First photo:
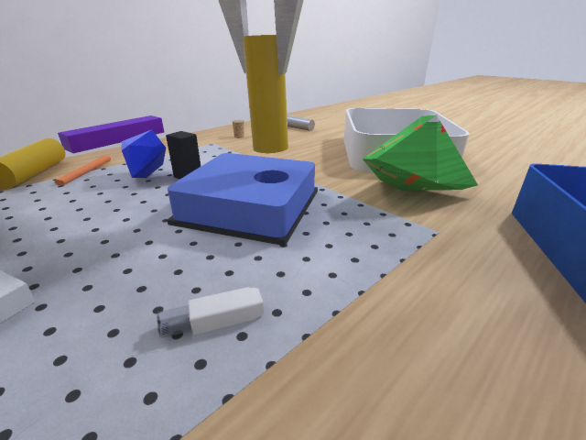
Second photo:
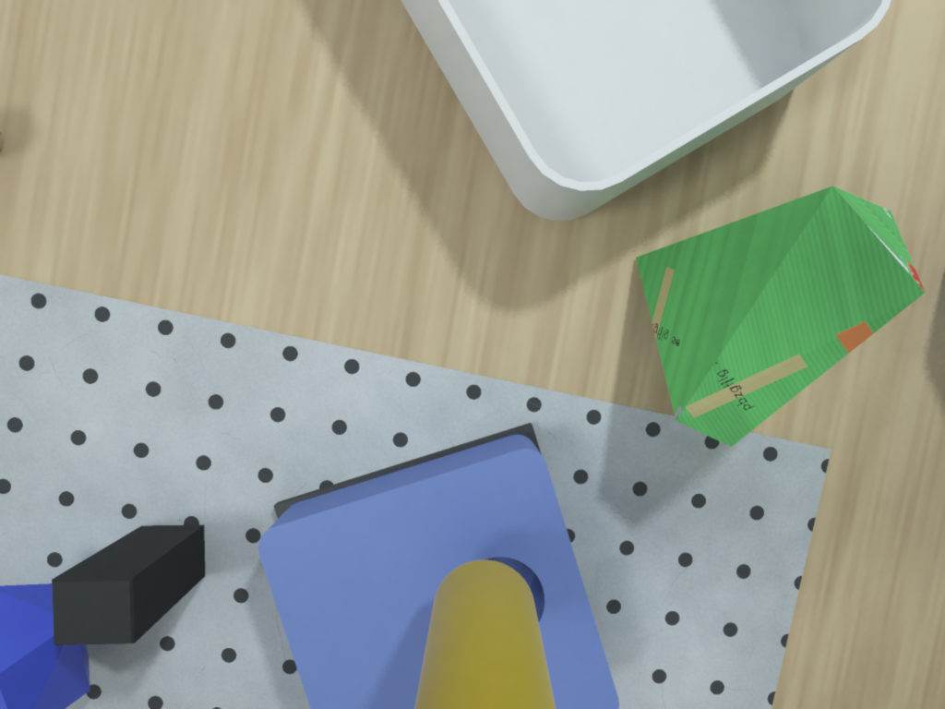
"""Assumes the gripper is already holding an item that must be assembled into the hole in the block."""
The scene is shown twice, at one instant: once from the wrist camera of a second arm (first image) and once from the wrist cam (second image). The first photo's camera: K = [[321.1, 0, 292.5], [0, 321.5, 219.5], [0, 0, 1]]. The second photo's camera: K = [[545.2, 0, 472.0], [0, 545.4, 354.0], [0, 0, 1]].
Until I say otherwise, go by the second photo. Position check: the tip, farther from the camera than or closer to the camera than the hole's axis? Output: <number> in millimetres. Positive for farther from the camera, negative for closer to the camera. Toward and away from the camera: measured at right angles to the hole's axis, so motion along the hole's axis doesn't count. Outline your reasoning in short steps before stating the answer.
The second photo: tip at x=484, y=610, hole at x=499, y=601
The first photo: tip at x=270, y=148, hole at x=271, y=176
Let g be the gap along the axis, d the offset away from the second photo's camera, and s the offset to the right in the second photo
s ≈ -5.1 mm
In the second photo it looks 1.5 mm out along the axis: 0.45 g + 0.89 d + 0.03 s = 1.5
In the first photo it looks 23.2 mm out along the axis: 0.93 g - 0.32 d - 0.19 s = 23.2
Solving: g = 20.9 mm, d = -8.7 mm
Answer: -8.7

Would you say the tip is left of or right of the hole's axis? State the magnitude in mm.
Left, 5.1 mm

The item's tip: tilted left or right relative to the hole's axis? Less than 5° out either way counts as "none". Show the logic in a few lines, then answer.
Tip at x=484, y=610
30 mm back along its center line: x=484, y=675
If it were straight, that would be at x=490, y=675
The difference has a component of 5.7 px left
At about 4.35 px/mm, that's 5.7 / 4.35 = 1.3 mm
Its rear end leans asin(1.3 / 30) = 2° that way, so its tip points right
Answer: none

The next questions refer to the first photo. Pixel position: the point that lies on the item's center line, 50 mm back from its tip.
x=266, y=82

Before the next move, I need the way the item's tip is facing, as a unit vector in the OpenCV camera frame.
[0.03, 0.88, 0.47]

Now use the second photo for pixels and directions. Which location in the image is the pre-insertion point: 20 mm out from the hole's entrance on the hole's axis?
x=505, y=635

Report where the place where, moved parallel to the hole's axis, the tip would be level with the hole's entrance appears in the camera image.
x=480, y=577

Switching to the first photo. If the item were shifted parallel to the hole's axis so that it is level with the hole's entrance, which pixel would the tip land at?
x=271, y=172
